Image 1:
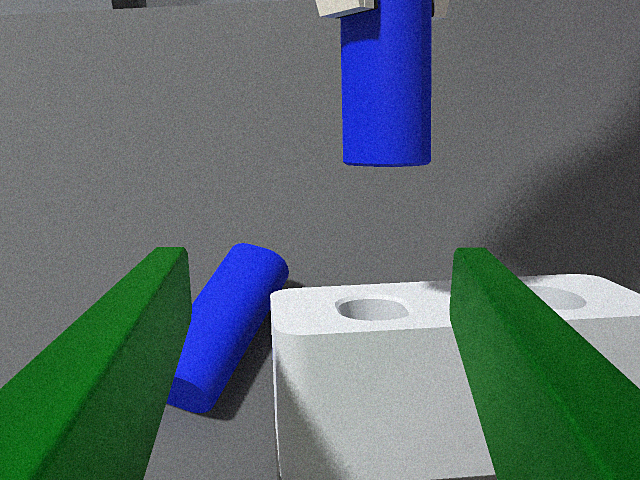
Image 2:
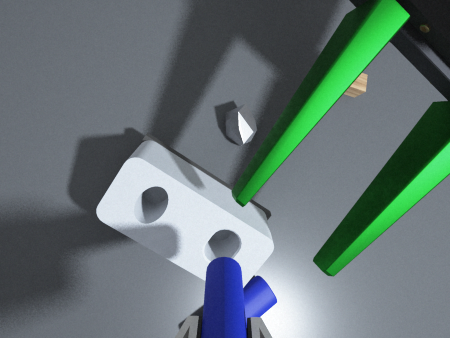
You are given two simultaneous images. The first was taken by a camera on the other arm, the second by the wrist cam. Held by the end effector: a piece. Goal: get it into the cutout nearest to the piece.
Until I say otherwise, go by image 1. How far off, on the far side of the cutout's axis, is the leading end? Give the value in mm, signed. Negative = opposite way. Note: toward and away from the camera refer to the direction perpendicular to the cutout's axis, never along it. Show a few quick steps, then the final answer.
Image 1: leading end at (386, 164), cutout at (373, 306)
Image 2: leading end at (223, 276), cutout at (221, 247)
Let g be the gap along the axis, d the offset away from image 1's camera, and s the offset to the right in image 1
s ≈ 3.7 mm
In image 1 it looks 34.0 mm out along the axis: 0.96 g + 0.27 d = 34.0
In image 2 it looks 1.0 mm across the axis (right is positive): -0.71 d - 0.71 s = 1.0
Solving: g = 36.9 mm, d = -5.1 mm
Answer: -5.1

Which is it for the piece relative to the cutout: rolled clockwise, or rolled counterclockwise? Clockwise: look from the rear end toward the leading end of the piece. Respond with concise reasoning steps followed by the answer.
Across its leading end, its midline runs from (363, 166) to (408, 162)
Matched to the cutout, that would run from (355, 165) to (417, 163)
So it's rolled about 34° counterclockwise
Answer: Counterclockwise

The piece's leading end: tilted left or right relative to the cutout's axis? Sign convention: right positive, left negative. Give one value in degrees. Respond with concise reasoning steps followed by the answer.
Leading end at (386, 164)
30 mm back along its center line: (385, 34)
If it were straight, that would be at (385, 34)
The difference has a component of 0.1 px right
At about 4.32 px/mm, that's 0.1 / 4.32 = 0.0 mm
Its rear end leans asin(0.0 / 30) = 0° that way
Answer: 0

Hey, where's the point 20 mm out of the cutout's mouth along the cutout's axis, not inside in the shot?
(372, 229)

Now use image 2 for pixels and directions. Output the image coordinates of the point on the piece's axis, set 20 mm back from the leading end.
(223, 305)

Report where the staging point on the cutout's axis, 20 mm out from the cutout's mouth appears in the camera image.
(221, 267)

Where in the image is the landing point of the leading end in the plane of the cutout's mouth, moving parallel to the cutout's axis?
(223, 238)

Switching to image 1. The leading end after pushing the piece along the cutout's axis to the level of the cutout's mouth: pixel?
(387, 312)
